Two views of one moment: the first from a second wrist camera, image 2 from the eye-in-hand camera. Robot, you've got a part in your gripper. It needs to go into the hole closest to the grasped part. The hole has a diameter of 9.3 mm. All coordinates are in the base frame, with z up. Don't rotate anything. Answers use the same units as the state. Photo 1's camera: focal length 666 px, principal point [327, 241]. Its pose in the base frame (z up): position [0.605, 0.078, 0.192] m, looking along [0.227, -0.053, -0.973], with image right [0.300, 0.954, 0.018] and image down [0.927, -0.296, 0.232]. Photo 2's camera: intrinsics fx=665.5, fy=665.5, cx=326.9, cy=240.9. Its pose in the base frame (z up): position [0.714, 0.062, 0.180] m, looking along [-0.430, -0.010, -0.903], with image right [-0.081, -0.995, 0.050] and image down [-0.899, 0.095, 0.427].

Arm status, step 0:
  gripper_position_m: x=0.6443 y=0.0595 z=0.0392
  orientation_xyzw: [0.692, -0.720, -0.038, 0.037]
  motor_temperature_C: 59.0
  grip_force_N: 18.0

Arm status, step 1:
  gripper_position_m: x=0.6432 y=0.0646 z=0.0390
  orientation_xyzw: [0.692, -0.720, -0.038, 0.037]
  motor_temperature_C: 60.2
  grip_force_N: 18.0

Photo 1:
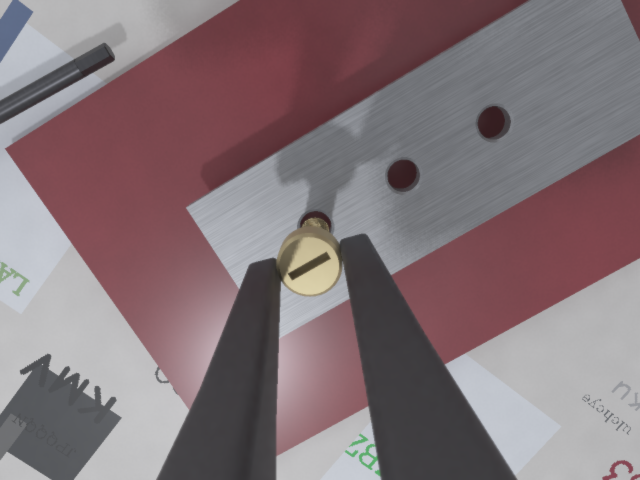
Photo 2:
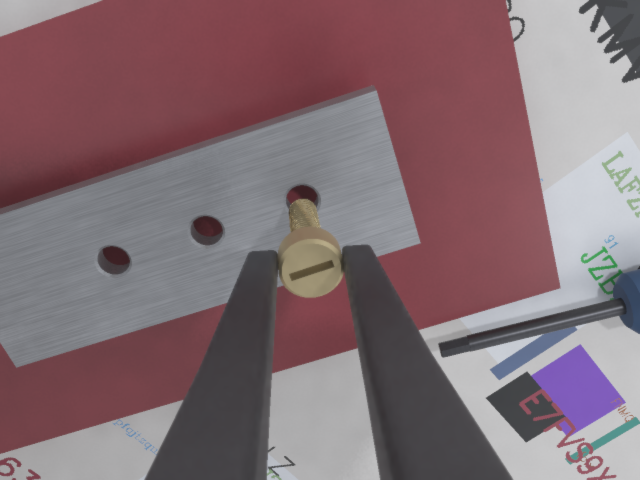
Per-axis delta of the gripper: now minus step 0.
x=-0.0011 y=0.0051 z=-0.0002
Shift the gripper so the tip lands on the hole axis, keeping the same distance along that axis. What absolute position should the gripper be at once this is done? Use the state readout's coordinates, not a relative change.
x=0.6436 y=0.0646 z=0.0390
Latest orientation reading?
[0.692, -0.720, -0.038, 0.037]
